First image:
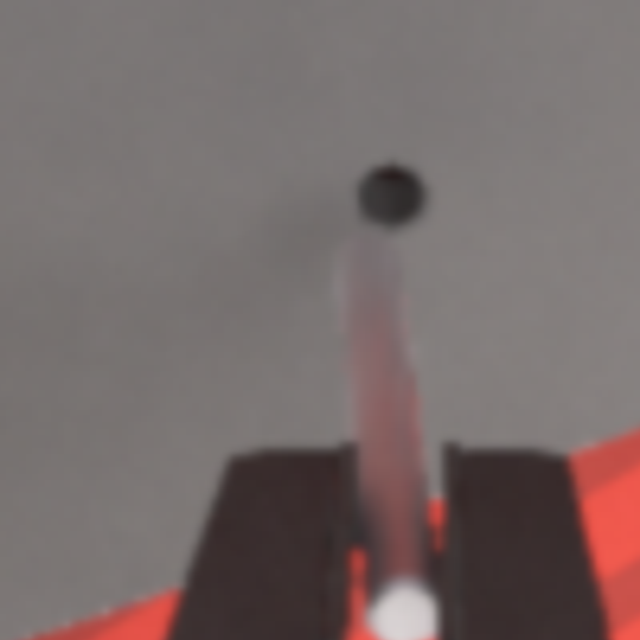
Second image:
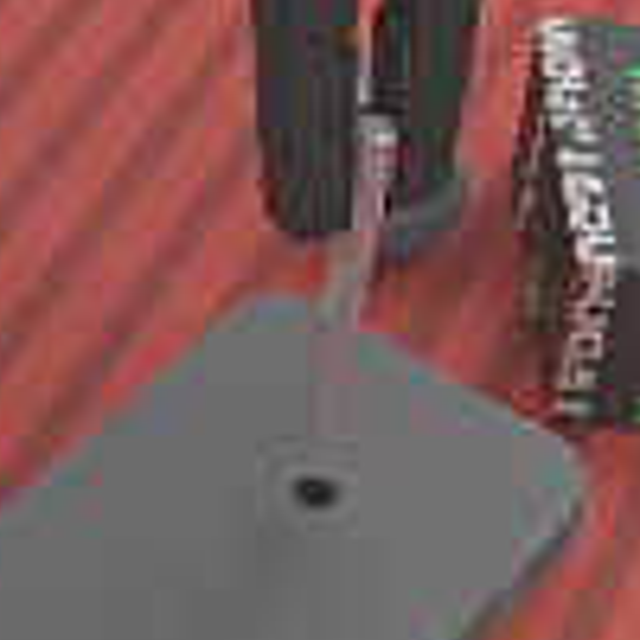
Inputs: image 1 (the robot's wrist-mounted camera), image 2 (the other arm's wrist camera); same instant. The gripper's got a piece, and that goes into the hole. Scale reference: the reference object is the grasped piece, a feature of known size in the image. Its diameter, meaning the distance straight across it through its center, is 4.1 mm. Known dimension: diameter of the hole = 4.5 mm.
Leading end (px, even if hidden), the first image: [367, 259]
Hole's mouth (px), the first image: [391, 198]
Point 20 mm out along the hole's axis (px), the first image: [381, 356]
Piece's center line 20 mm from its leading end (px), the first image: [384, 417]
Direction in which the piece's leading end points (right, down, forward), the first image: [-0.08, -0.29, 0.95]
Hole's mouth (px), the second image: [316, 489]
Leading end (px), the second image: [313, 441]
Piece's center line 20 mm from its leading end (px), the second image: [343, 293]
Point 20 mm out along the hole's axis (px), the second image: [335, 354]
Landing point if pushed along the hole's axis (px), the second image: [306, 494]
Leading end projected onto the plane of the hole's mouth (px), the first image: [371, 199]

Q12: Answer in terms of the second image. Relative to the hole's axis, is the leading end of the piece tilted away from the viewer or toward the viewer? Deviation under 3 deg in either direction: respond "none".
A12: Toward

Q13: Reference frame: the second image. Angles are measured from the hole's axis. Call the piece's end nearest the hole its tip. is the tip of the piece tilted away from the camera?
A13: no

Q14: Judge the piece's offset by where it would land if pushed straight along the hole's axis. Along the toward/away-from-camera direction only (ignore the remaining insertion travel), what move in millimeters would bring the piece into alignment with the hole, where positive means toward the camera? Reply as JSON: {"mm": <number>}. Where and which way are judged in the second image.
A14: {"mm": -0.9}

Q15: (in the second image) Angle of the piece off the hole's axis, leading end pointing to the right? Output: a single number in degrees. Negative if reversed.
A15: -3
